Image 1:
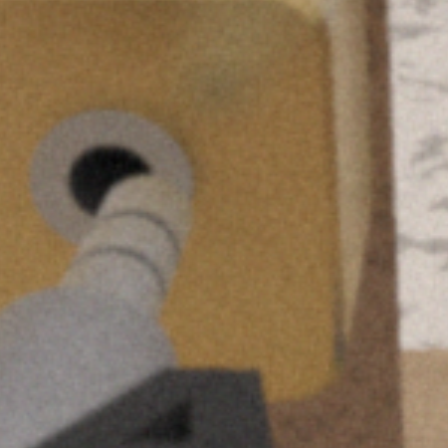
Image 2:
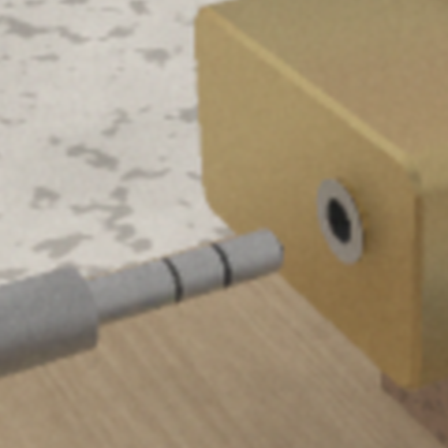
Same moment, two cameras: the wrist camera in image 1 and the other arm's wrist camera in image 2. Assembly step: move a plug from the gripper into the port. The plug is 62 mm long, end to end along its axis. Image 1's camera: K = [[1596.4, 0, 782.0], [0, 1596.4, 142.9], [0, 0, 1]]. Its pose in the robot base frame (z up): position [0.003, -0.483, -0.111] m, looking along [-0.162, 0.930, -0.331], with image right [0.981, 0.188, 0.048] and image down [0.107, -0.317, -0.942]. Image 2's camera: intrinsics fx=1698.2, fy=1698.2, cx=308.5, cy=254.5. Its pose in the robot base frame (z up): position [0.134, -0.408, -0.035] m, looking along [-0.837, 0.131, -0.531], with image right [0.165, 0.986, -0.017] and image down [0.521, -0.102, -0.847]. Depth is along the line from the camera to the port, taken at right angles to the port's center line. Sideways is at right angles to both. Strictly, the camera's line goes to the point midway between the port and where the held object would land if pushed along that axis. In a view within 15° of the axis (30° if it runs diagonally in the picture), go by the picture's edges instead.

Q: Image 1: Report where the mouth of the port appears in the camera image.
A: (111, 183)

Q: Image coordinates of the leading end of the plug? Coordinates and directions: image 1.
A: (149, 212)

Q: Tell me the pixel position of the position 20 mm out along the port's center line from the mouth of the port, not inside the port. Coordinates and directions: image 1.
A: (51, 282)

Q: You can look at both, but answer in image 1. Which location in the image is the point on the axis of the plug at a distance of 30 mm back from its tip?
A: (75, 377)

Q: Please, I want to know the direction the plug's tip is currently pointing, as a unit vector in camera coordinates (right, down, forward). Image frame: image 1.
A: [-0.23, -0.28, 0.93]

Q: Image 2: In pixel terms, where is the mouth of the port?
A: (339, 221)

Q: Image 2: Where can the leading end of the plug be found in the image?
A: (275, 249)

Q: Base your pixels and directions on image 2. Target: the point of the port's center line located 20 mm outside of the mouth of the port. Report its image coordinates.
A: (216, 260)

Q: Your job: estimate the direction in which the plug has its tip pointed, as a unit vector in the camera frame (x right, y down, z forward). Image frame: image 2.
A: [0.84, -0.25, 0.49]

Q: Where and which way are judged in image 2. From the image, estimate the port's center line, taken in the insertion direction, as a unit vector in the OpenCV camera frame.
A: [0.86, -0.28, 0.42]

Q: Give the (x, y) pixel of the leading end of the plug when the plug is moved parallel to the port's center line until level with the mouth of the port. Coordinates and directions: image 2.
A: (360, 222)

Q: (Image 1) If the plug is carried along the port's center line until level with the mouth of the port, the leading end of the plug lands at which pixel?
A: (181, 151)

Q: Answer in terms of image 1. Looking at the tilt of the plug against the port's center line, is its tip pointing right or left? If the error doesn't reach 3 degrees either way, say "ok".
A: ok

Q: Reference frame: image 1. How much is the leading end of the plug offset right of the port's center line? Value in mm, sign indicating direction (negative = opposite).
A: +4

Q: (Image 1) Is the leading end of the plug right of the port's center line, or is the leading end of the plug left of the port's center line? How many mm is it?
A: Right, 4 mm

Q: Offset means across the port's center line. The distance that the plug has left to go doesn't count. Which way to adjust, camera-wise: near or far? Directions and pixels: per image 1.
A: Far.

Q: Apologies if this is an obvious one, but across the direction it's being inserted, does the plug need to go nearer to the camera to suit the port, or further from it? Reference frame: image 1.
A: further

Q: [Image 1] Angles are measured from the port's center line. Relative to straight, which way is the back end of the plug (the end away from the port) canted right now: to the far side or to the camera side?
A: Camera side

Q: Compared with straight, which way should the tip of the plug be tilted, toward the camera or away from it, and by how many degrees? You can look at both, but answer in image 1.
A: Toward the camera, 4°
